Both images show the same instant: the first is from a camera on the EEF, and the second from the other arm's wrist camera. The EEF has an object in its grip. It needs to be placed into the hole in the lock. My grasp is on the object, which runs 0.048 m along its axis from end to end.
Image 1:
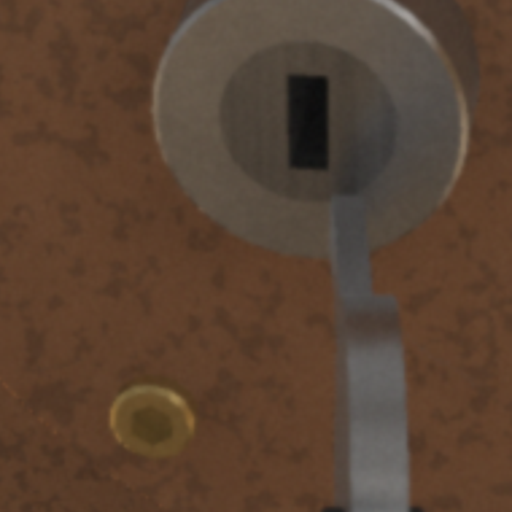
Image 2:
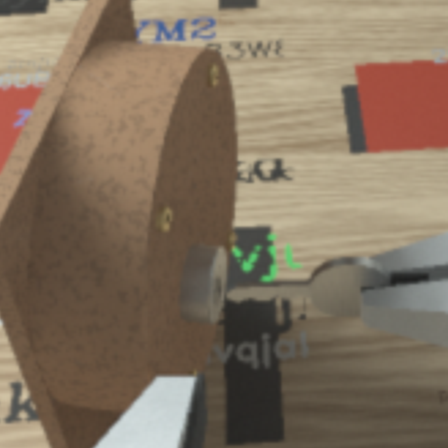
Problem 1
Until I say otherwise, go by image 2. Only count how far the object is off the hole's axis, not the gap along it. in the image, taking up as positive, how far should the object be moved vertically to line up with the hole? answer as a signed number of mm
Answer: +1.8 mm
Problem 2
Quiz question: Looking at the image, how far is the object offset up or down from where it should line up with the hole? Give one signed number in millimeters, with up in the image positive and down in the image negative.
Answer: -1.8 mm
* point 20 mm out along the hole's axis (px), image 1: x=260, y=264
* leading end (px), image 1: x=345, y=217
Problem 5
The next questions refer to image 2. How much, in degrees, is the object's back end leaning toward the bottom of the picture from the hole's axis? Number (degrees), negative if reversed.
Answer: -9
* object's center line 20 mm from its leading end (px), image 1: x=357, y=363
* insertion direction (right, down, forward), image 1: [0.17, -0.40, 0.90]
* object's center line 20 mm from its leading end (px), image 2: x=294, y=289
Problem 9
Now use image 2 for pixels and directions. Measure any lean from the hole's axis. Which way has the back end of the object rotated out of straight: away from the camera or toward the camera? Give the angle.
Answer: Away from the camera, 5°
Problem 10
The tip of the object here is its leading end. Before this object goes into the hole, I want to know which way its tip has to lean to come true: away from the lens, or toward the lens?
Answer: Away from the lens
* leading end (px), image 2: x=227, y=292
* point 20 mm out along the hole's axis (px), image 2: x=286, y=293
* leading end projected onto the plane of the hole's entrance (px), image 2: x=222, y=292
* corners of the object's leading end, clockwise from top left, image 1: x=330, y=204, x=360, y=204, x=360, y=230, x=330, y=230
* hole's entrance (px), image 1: x=308, y=122
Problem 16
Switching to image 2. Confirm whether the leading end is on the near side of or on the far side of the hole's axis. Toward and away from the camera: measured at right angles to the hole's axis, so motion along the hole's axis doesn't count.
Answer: far side
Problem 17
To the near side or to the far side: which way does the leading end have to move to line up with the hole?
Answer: near side
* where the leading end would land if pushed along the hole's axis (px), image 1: x=348, y=208
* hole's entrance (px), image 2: x=218, y=285
